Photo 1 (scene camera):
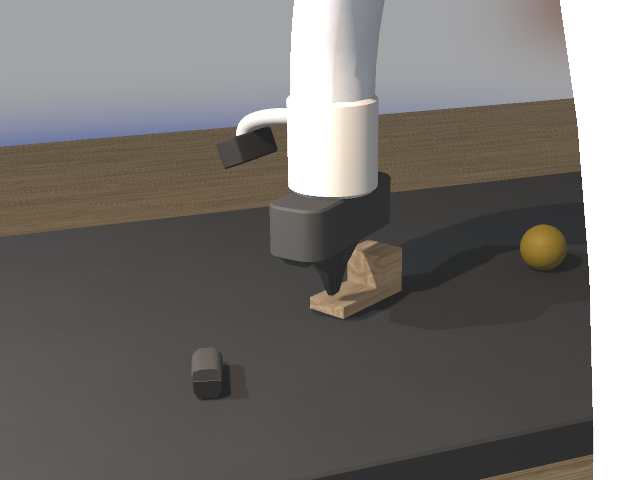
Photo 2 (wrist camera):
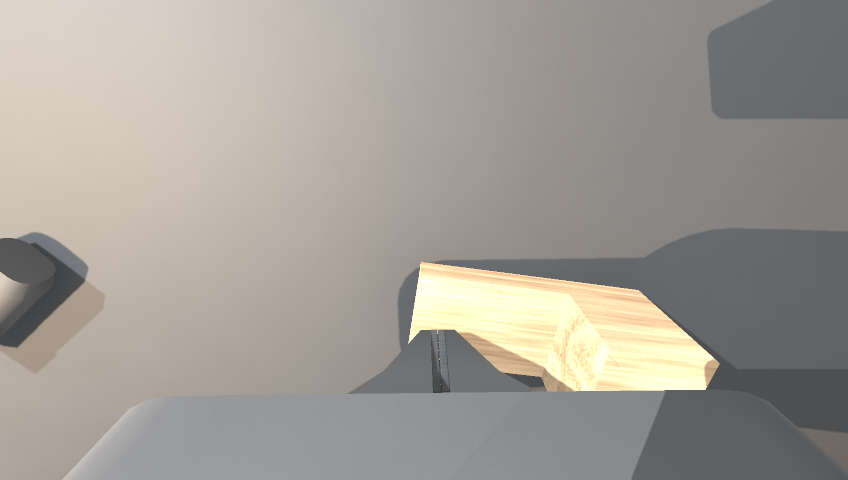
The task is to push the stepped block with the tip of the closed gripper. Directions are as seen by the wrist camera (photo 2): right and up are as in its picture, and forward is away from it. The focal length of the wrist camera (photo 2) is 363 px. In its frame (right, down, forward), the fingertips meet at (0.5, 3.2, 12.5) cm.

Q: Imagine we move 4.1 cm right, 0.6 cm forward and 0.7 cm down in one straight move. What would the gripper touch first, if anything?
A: The stepped block

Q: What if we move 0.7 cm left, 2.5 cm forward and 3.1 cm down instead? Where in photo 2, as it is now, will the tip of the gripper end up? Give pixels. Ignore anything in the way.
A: (417, 392)
